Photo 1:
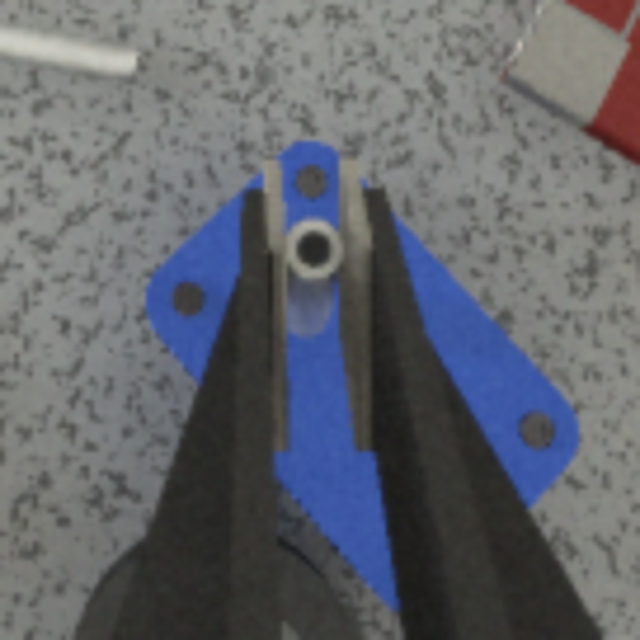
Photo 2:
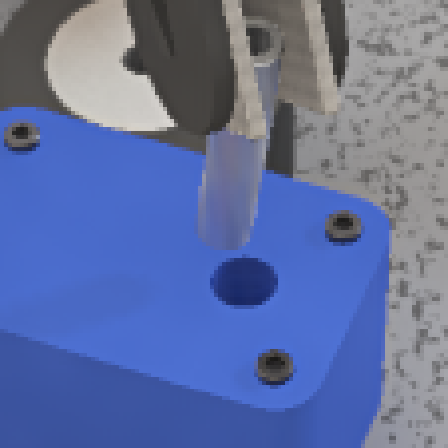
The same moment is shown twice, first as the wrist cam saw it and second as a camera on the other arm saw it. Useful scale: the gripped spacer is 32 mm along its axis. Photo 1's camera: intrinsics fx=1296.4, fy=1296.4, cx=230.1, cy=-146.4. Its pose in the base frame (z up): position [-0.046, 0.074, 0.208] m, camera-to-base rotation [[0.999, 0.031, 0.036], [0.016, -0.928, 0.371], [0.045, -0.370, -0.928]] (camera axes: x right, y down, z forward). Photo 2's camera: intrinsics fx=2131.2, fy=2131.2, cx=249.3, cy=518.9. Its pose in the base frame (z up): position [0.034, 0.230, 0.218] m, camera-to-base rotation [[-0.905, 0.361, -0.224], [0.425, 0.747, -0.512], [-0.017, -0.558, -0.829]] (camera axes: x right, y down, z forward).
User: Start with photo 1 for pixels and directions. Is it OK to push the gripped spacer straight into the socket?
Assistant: Not yet. Swing the gripped spacer's rear end 4° right and 9° down in the image, pivoting on its tip. Shift the gripped spacer 0.7 mm left and 3.4 mm up in the image. Then guide it straight in.
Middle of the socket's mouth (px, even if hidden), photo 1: (293, 285)
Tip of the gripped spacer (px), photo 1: (304, 310)
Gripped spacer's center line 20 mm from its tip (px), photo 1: (310, 274)
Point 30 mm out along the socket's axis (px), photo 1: (318, 267)
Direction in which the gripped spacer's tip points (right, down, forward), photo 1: [0.02, 0.50, 0.86]
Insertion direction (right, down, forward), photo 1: [-0.04, 0.37, 0.93]
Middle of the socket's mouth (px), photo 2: (244, 282)
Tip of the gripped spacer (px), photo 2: (223, 227)
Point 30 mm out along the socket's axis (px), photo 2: (238, 91)
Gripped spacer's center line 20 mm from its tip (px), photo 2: (241, 115)
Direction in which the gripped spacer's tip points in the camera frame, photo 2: [-0.10, 0.47, 0.88]
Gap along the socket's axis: 6.3 mm
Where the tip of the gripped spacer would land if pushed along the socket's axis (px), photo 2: (225, 264)
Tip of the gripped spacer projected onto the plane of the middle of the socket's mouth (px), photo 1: (299, 312)
